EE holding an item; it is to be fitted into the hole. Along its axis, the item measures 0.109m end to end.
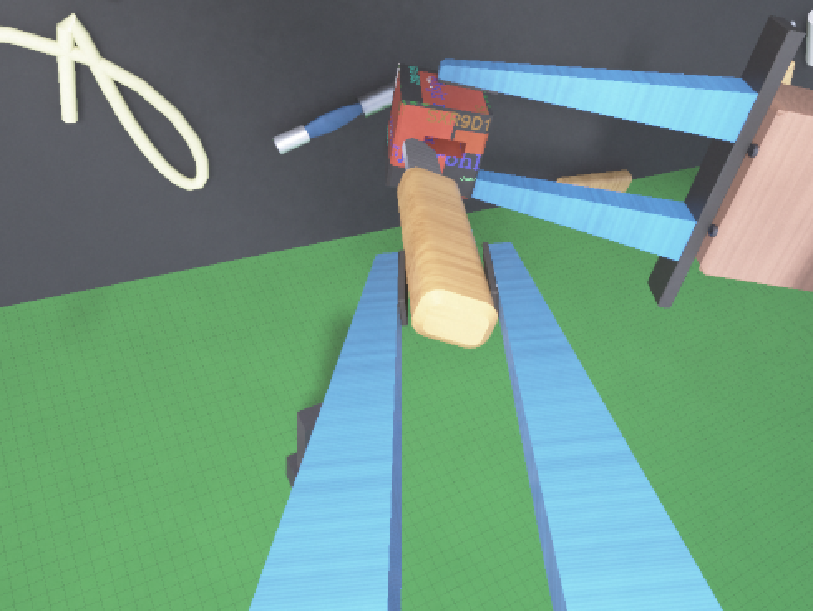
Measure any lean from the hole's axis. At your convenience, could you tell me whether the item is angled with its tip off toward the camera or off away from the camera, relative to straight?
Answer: Away

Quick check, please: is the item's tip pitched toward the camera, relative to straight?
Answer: No

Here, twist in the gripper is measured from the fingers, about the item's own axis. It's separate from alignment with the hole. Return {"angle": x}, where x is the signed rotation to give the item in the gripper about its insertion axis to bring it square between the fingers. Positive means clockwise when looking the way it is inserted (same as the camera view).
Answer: {"angle": -27}

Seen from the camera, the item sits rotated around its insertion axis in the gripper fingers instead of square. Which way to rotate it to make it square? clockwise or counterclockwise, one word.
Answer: counterclockwise

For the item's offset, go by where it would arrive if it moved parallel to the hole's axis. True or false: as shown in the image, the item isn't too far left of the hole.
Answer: False

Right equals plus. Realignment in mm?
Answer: 8.3 mm

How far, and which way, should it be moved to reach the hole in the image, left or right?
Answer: 8.3 mm right

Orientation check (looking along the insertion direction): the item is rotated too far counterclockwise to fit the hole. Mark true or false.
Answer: False

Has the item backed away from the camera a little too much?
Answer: No

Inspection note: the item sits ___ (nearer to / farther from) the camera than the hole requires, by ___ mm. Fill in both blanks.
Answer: Nearer to, 3.5 mm

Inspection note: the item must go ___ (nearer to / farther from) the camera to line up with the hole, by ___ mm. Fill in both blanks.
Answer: Farther from, 3.5 mm

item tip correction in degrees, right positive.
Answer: 2

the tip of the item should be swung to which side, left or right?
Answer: right

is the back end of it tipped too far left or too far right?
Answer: right
